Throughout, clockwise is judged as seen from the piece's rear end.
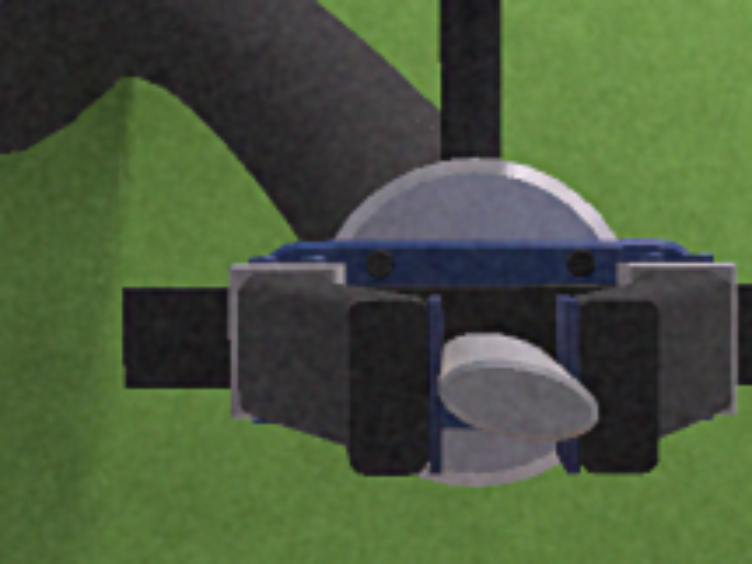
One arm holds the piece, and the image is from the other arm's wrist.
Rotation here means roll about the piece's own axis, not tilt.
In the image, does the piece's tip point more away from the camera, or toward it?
toward

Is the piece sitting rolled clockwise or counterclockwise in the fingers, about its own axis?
counterclockwise
